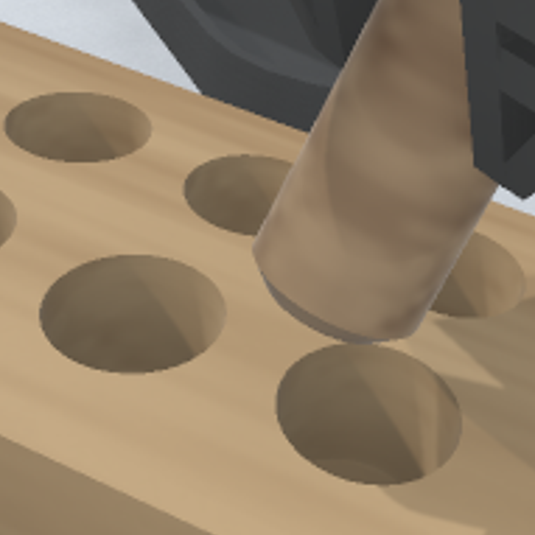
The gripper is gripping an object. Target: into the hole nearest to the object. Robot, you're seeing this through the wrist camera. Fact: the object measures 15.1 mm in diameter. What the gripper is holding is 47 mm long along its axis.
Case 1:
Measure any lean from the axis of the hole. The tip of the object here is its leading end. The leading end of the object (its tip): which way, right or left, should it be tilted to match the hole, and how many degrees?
Right, 15°

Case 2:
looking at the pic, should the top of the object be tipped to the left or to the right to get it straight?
left

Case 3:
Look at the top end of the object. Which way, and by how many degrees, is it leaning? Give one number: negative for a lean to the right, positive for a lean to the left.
-15°

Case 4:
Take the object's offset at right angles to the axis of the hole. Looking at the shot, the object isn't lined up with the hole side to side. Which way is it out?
Left

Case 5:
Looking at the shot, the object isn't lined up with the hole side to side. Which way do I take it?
Right

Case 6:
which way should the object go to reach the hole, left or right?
right

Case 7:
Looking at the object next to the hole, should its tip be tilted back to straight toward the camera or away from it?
Its tip should be tilted back away from the camera.

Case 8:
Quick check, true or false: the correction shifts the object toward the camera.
True

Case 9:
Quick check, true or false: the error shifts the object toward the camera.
False
